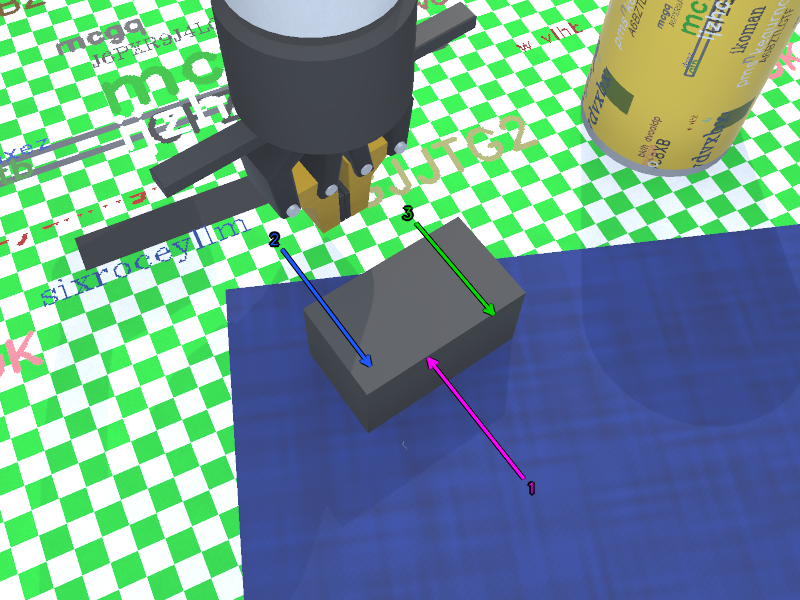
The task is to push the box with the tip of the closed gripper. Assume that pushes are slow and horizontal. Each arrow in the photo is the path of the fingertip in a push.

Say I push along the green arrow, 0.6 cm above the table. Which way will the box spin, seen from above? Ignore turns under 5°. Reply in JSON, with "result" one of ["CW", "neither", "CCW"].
{"result": "CW"}
